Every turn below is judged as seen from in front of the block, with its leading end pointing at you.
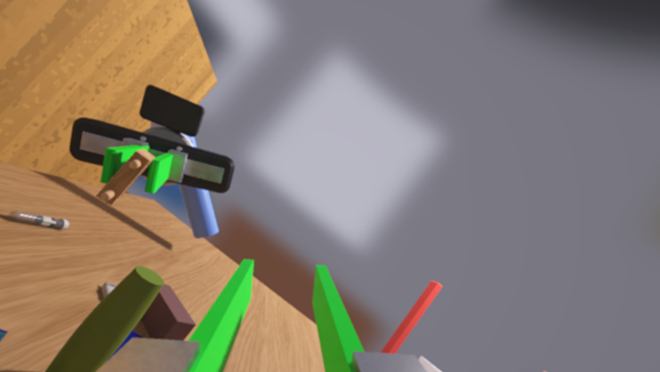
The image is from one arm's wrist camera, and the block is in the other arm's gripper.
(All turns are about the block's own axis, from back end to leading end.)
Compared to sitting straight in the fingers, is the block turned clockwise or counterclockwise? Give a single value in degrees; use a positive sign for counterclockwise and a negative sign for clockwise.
-26
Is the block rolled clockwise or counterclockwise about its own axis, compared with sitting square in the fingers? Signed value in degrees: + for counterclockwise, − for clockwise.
-26
